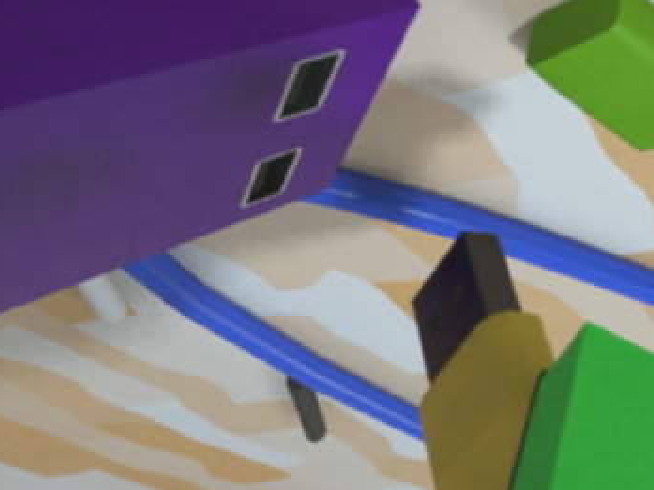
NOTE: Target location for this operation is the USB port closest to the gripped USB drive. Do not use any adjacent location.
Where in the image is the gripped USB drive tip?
(453, 266)
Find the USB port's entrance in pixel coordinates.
(308, 86)
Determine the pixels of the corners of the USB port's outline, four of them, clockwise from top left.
(299, 63), (341, 51), (317, 107), (277, 119)
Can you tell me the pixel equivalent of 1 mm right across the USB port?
9.6
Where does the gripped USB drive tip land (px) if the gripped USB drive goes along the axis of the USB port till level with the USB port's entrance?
(344, 73)
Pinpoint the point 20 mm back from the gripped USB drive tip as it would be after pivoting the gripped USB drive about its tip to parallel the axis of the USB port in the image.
(546, 429)
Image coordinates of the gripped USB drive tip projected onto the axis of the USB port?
(419, 285)
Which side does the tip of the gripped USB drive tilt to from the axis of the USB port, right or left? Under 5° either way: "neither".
Right
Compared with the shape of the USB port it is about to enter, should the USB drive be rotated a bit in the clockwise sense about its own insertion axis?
No
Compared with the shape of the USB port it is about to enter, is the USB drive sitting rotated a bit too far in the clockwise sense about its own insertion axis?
Yes
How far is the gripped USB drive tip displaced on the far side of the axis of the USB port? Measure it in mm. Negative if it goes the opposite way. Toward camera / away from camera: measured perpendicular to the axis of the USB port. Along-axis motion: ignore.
1.3
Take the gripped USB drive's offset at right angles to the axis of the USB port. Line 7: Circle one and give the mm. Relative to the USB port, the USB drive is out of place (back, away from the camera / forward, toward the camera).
Back, away from the camera, 1.3 mm
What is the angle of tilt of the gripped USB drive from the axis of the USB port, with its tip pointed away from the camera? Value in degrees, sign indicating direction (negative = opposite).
24.6
